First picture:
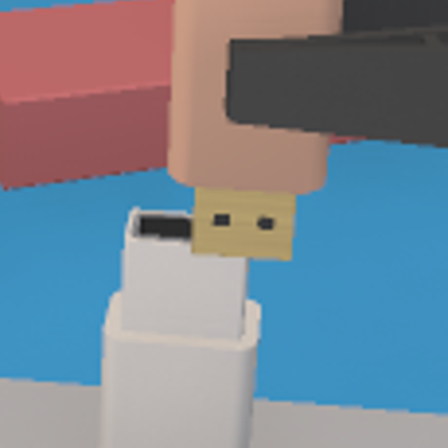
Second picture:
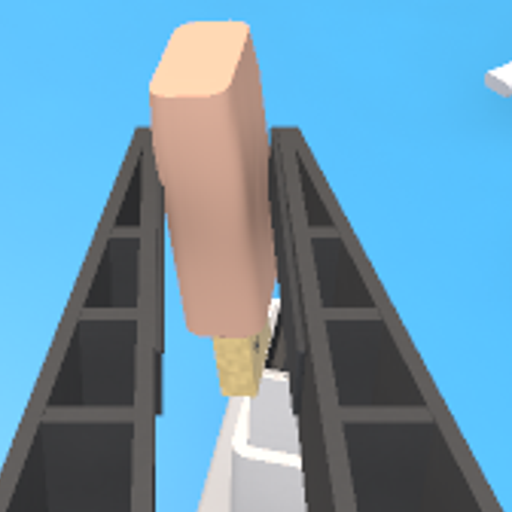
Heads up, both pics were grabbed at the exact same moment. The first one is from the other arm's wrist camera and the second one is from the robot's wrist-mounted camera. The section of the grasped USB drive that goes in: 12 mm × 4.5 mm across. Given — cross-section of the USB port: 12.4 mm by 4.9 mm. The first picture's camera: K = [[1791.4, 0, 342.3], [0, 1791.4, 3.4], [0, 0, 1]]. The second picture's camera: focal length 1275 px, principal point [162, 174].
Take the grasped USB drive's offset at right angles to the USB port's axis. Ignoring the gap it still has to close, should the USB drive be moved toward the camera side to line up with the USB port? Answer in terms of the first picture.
No

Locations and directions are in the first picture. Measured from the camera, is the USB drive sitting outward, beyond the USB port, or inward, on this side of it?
Inward

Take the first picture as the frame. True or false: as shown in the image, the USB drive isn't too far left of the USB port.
True

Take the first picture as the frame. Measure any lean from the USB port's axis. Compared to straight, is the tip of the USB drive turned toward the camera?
No

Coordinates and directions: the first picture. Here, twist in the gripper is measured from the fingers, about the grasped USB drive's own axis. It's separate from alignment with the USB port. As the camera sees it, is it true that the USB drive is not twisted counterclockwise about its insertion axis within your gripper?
Yes
